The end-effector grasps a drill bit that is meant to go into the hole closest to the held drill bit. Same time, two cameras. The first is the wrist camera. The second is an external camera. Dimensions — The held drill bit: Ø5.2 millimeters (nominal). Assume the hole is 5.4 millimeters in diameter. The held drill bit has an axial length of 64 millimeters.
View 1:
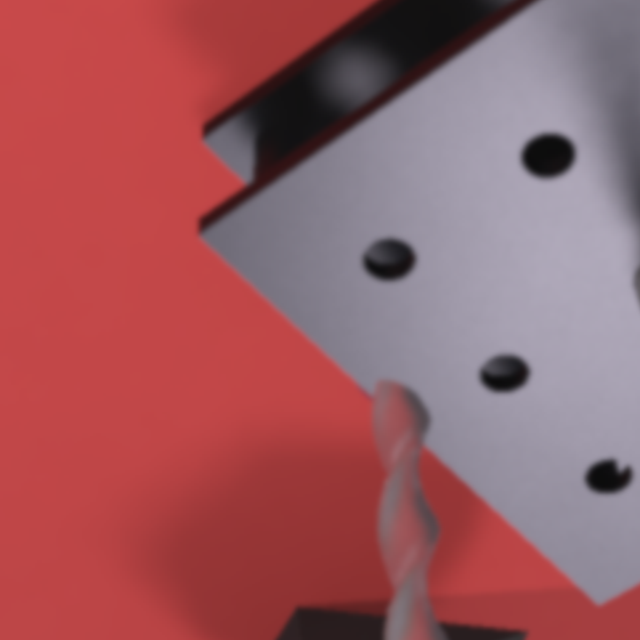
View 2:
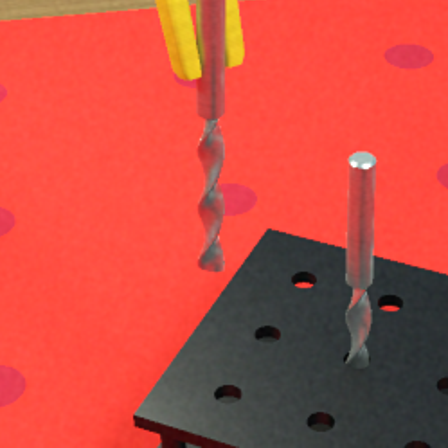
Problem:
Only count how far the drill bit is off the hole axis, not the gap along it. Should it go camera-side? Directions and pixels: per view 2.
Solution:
Yes.

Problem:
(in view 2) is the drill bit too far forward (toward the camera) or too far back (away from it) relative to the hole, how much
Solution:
too far back, 5.0 mm

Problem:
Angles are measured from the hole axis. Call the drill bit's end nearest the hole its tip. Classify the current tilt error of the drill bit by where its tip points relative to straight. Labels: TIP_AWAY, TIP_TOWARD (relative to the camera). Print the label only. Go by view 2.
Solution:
TIP_AWAY

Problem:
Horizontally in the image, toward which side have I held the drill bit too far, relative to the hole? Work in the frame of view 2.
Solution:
The left.

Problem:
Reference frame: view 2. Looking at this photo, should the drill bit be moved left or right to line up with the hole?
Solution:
It should be moved right.
